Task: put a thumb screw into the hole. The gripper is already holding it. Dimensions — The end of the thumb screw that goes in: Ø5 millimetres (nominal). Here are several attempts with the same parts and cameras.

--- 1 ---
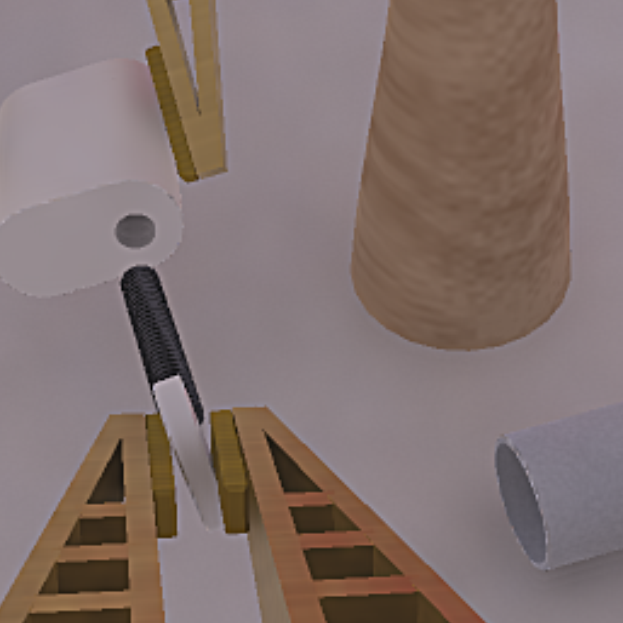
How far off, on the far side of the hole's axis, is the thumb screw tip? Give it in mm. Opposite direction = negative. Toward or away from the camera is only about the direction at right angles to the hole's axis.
0.0
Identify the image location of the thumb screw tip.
(139,280)
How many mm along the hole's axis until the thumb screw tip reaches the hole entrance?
11.2 mm

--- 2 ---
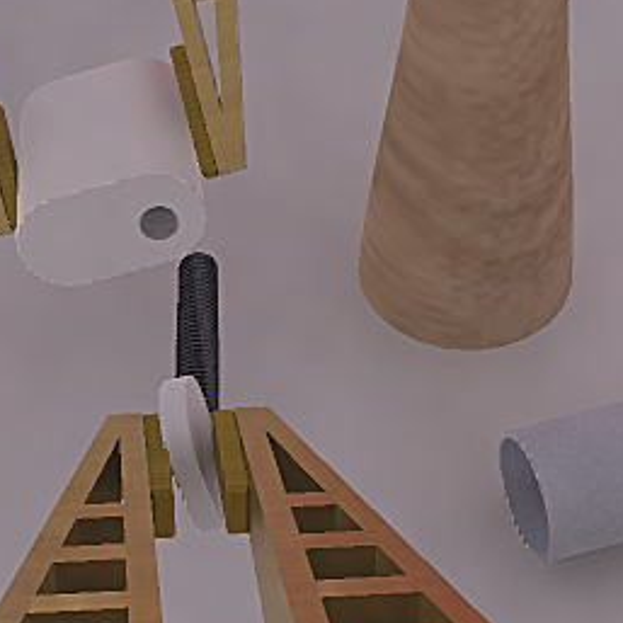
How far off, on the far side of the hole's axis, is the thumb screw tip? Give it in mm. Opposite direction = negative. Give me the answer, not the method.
-3.6
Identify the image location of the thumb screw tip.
(198,267)
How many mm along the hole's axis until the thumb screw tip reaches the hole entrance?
16.8 mm

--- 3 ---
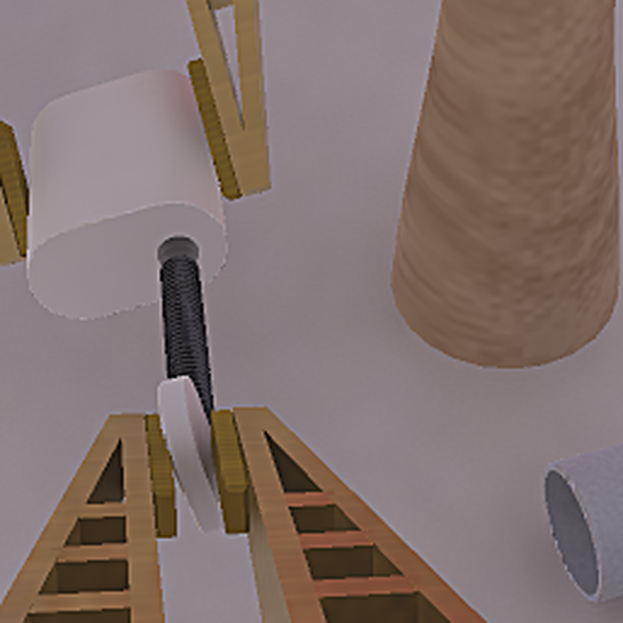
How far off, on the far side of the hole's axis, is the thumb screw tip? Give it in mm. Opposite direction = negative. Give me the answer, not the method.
0.0
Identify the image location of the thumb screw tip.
(179,270)
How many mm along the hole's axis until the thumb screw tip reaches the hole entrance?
3.6 mm

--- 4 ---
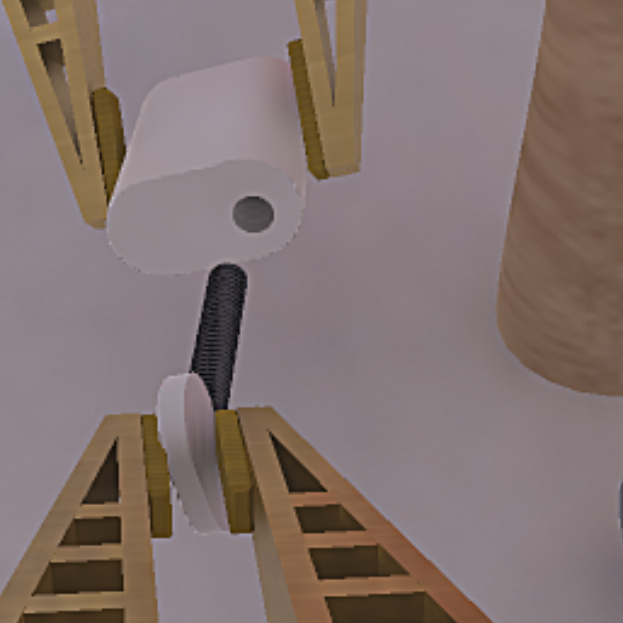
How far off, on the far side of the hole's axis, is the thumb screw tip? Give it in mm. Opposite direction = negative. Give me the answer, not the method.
+3.9
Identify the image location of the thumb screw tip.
(228,278)
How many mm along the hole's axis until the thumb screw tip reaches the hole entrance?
10.3 mm

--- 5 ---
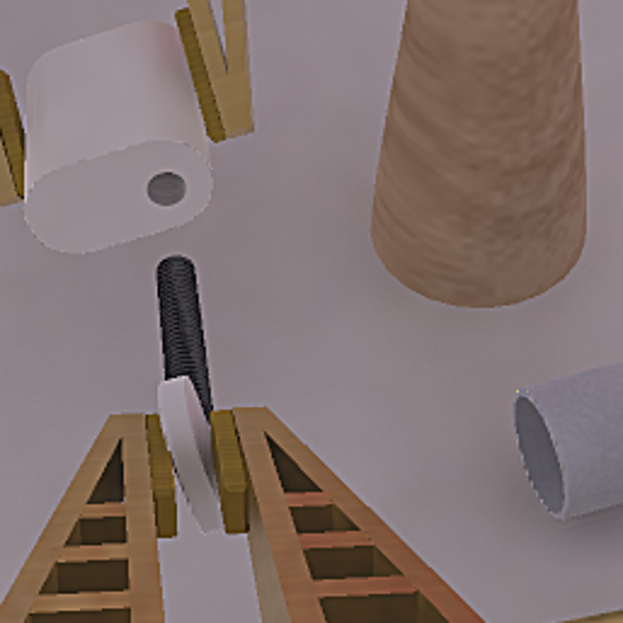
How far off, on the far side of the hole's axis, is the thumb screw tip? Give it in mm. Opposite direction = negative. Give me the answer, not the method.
0.0
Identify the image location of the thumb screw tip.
(175,270)
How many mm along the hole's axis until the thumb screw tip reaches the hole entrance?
18.6 mm

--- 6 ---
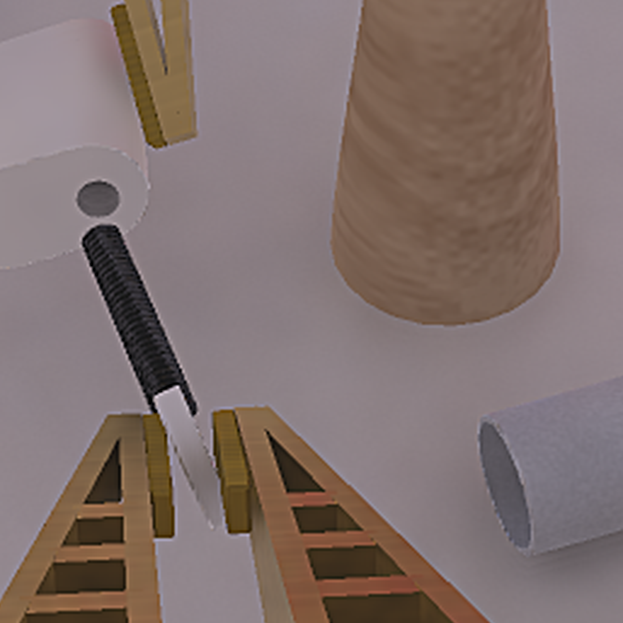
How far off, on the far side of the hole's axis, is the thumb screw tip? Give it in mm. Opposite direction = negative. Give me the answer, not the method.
+1.2
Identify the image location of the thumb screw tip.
(100,237)
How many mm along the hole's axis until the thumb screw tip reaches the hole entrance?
6.4 mm

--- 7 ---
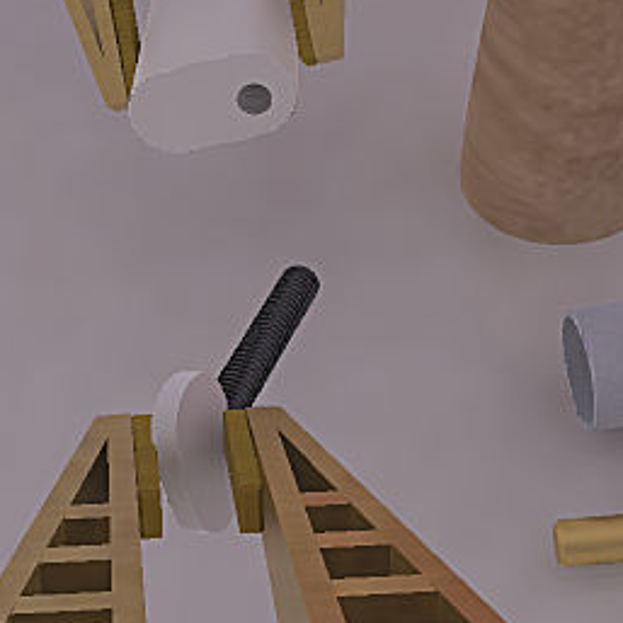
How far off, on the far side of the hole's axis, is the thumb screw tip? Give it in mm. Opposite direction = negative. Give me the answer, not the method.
-4.0
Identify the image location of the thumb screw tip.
(301,281)
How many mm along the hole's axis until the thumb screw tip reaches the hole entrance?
51.4 mm
